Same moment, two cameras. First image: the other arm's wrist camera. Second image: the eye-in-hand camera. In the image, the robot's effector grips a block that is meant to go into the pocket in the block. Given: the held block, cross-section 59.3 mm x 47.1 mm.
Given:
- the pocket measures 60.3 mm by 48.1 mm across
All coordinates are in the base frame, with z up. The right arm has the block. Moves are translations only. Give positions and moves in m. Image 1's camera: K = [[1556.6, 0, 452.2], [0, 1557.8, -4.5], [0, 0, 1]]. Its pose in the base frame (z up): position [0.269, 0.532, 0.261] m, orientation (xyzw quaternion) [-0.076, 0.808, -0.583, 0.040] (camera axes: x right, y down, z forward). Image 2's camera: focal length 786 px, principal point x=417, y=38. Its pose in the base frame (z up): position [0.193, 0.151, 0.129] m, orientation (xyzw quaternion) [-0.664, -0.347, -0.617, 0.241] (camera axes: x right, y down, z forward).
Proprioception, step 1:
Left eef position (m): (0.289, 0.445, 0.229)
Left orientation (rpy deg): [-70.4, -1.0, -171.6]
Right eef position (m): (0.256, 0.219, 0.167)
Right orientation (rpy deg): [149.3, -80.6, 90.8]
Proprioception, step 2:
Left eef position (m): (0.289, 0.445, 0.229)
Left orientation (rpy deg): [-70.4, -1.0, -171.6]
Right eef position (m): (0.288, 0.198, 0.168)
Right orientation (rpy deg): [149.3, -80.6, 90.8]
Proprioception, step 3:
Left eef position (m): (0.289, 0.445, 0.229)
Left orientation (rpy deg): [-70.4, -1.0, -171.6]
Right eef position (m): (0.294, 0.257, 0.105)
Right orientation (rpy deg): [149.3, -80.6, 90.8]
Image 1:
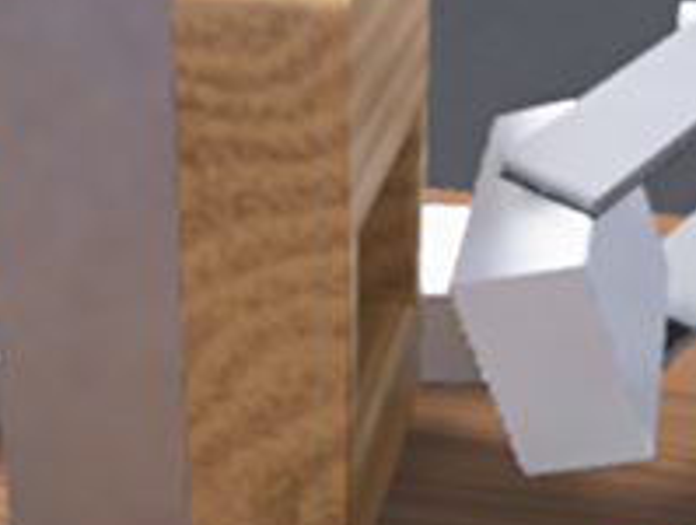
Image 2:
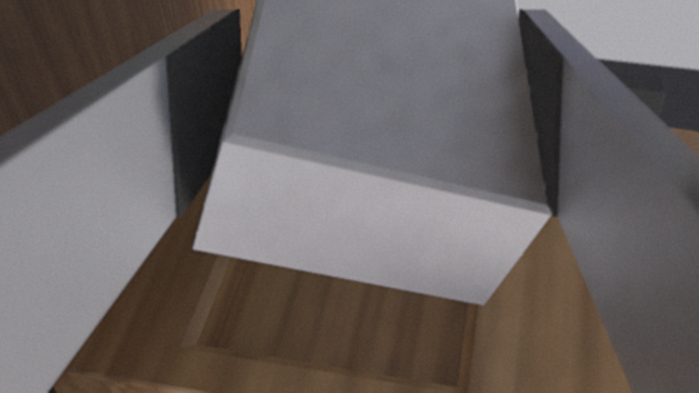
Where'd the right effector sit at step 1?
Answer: (0.256, 0.219, 0.167)
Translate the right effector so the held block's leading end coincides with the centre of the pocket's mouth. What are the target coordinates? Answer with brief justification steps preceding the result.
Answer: Now at (0.294, 0.257, 0.105)
Move by (0.025, 0.000, 0.000)
x: 0.294 + 0.025 = 0.319
y: 0.257 + 0.000 = 0.257
z: 0.105 + 0.000 = 0.105
=> (0.319, 0.257, 0.105)
